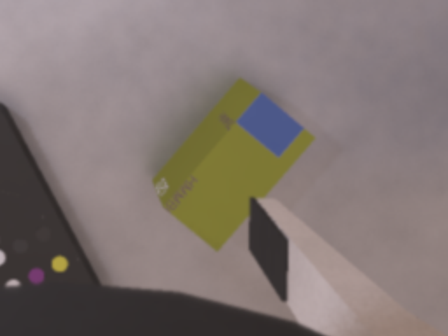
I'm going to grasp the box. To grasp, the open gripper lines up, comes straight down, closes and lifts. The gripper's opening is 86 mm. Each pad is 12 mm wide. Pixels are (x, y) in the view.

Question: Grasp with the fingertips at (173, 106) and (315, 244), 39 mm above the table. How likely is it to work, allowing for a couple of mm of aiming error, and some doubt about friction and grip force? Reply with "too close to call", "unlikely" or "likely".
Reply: unlikely
